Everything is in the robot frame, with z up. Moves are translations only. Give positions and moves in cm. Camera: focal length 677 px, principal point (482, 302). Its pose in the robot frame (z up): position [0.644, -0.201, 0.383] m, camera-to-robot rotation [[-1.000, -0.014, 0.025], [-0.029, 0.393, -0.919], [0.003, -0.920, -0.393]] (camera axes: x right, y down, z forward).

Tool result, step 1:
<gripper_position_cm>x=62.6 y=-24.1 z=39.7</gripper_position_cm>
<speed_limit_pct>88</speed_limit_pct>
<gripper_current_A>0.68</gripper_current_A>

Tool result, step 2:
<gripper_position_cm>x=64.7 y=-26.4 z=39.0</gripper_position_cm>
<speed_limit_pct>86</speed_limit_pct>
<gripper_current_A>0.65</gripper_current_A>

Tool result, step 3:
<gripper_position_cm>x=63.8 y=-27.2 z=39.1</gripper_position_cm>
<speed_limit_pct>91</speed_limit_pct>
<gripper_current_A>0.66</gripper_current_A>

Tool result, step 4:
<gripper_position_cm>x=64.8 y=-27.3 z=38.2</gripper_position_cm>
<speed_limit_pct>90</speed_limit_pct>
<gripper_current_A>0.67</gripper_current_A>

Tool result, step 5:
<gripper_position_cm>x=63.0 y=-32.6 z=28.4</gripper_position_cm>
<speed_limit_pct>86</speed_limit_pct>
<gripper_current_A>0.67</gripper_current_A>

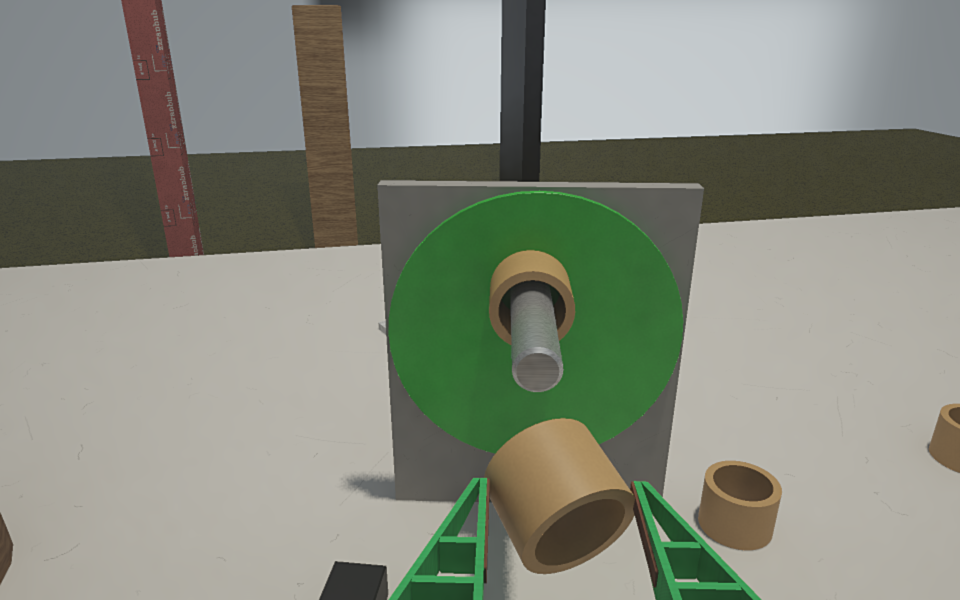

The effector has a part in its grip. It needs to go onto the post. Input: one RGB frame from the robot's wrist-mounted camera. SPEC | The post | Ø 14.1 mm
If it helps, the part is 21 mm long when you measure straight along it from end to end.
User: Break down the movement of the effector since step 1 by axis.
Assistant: x=0.4 y=-8.5 z=-11.3

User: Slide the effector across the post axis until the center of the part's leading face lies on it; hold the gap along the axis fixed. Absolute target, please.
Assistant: x=62.9 y=-32.6 z=29.2
